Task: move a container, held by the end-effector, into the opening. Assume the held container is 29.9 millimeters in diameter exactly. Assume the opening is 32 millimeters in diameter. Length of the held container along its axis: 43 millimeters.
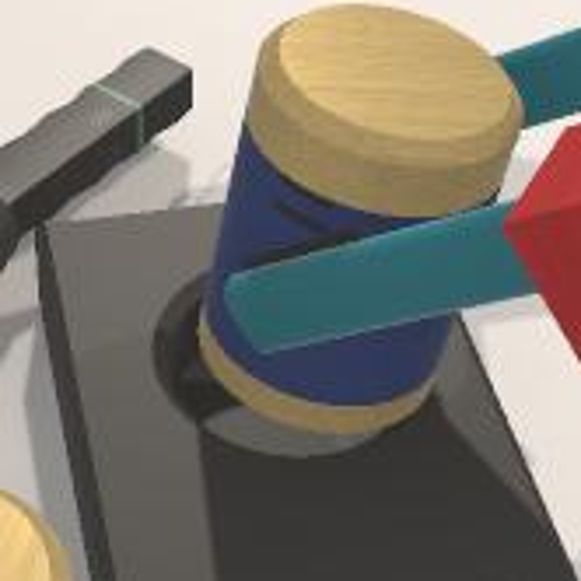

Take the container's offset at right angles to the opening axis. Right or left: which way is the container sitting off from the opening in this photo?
right
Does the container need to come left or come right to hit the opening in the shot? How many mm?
Left, 3 mm
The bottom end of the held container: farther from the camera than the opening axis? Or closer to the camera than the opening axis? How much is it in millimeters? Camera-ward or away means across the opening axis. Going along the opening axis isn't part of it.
closer, 3 mm
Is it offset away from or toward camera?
Toward
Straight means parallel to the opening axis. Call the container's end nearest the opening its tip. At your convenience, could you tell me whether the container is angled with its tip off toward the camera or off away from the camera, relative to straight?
Toward
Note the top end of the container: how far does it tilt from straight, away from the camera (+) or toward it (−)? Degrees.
4.3°
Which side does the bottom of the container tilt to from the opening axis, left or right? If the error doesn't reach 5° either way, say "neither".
left
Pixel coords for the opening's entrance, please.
(294, 348)
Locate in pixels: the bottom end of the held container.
(314, 357)
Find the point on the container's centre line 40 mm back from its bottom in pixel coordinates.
(388, 94)
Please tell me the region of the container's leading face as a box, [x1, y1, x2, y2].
[211, 288, 414, 432]
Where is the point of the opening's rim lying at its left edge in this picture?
(168, 338)
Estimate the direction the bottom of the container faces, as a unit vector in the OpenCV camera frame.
[-0.20, 0.76, 0.61]
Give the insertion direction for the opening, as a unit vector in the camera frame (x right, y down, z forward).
[-0.06, 0.74, 0.68]
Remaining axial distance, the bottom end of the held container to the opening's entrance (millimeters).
2 mm
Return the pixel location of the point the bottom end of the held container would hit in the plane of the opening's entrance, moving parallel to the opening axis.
(313, 369)
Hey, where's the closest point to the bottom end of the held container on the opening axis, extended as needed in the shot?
(295, 336)
